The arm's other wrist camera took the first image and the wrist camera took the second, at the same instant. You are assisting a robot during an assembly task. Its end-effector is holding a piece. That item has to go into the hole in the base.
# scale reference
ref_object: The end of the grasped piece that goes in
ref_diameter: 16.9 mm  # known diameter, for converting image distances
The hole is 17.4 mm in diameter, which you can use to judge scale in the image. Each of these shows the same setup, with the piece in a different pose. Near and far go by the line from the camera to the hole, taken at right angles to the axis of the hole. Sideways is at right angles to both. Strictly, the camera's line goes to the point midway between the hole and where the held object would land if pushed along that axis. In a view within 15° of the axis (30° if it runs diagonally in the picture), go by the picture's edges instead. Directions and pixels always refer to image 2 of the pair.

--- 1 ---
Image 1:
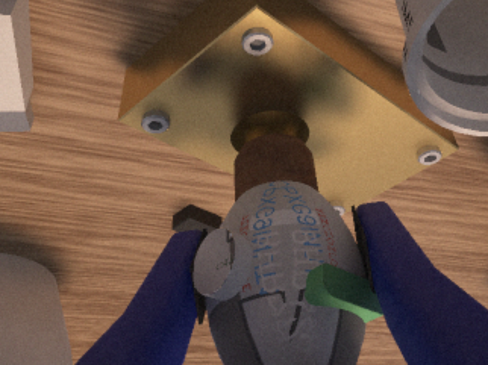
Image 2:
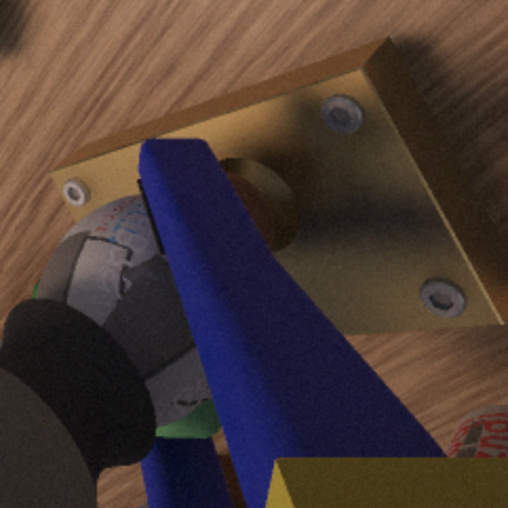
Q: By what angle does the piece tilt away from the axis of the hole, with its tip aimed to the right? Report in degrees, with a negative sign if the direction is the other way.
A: 0
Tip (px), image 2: (229, 211)

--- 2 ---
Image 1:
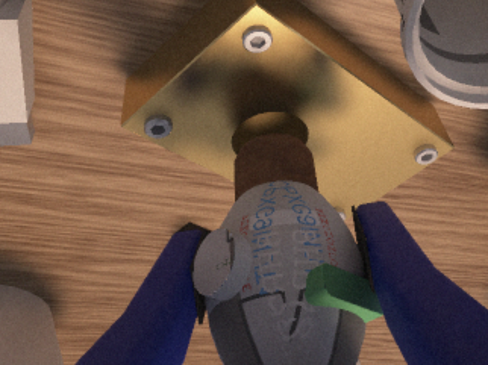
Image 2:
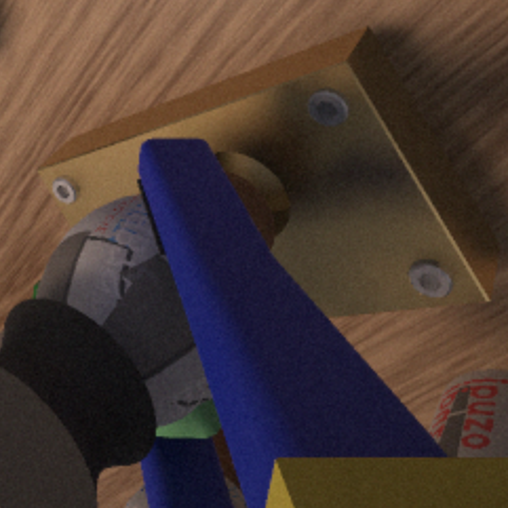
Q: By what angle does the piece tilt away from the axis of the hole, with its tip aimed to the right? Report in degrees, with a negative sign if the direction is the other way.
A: +5
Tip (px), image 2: (229, 211)

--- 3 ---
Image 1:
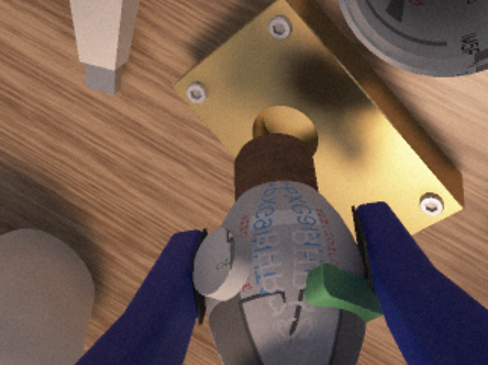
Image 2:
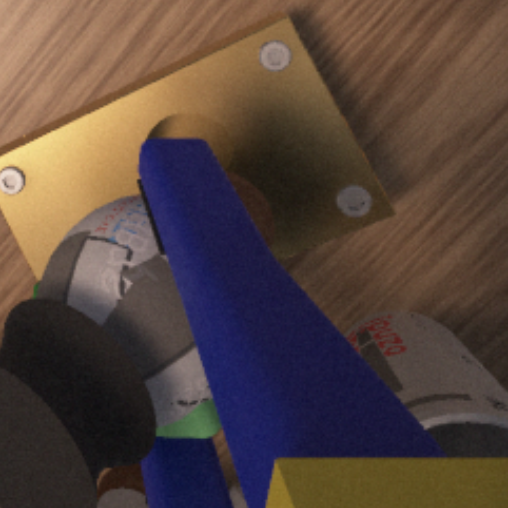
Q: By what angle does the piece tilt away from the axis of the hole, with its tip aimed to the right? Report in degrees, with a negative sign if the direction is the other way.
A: +26
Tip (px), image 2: (229, 211)
